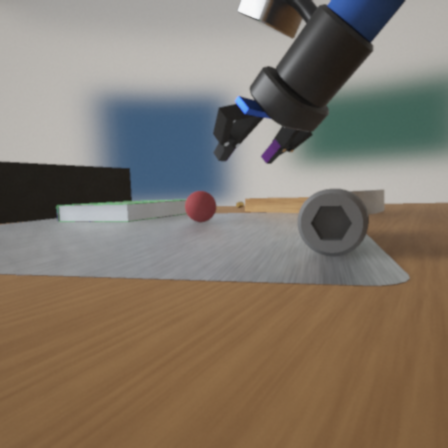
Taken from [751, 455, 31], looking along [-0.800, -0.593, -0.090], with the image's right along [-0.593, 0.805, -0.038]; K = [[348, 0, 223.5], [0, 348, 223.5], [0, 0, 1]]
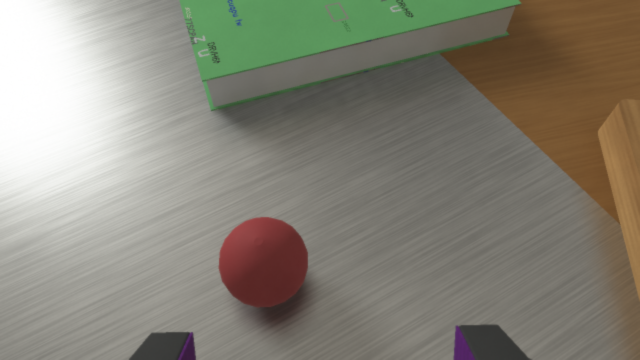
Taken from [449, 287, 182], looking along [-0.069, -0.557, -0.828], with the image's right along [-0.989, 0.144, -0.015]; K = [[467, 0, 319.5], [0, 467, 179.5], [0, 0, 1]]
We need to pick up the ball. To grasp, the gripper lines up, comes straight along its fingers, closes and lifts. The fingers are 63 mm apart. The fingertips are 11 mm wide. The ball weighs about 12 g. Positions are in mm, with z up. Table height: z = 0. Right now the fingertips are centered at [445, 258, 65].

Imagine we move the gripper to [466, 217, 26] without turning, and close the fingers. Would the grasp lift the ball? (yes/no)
no

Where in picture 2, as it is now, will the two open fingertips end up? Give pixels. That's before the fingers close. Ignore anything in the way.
[161, 272] and [337, 268]

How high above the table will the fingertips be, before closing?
26 mm
